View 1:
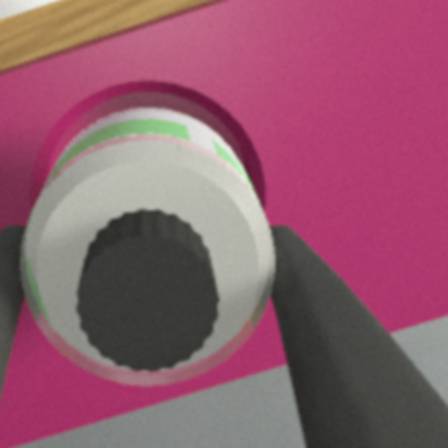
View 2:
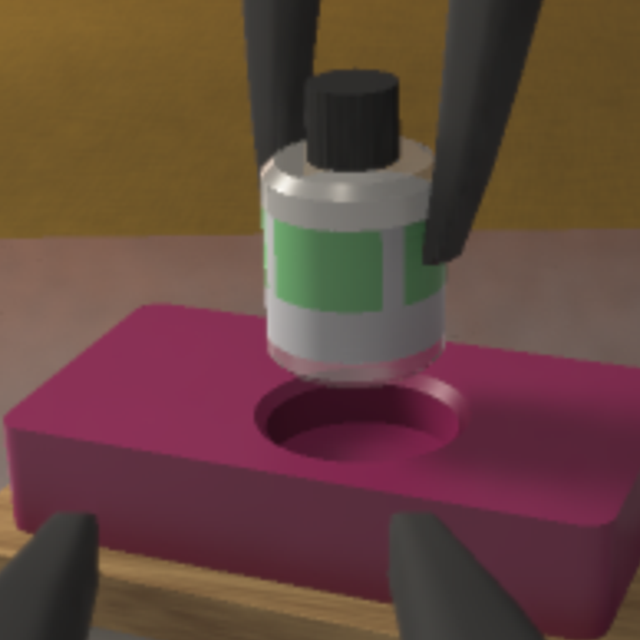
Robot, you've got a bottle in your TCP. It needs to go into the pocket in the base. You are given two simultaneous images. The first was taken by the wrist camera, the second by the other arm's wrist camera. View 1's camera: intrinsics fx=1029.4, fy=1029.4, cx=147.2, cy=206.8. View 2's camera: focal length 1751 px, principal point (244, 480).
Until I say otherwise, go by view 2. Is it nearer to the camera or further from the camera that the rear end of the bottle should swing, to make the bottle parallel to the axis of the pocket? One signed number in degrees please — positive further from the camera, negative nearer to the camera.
0
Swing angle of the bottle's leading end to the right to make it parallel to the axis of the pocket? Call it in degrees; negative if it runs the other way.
0
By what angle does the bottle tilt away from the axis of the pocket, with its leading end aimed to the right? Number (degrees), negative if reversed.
0
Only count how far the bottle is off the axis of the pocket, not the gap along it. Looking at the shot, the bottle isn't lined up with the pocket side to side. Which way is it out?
Left
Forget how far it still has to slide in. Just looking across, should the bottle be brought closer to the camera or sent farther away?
farther away
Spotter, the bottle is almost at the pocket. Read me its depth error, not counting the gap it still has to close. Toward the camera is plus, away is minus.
+1.0 mm
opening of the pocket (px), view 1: (147, 198)
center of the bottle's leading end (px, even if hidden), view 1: (147, 206)
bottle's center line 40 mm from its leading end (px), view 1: (147, 288)
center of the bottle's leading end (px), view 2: (356, 355)
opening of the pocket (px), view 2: (361, 412)
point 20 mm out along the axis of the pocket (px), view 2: (360, 301)
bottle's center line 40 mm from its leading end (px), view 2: (352, 115)
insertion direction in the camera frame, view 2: [0.04, 0.88, 0.47]
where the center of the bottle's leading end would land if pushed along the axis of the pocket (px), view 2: (357, 415)
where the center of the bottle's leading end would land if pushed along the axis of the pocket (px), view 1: (147, 190)
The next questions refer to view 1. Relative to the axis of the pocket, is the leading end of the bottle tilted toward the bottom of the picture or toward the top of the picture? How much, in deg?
0°
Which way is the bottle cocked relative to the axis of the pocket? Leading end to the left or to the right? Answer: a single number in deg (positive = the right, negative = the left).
0
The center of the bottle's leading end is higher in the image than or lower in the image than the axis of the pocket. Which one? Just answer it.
higher
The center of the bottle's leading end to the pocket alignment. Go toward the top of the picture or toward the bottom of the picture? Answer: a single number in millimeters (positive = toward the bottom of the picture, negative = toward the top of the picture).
1.2
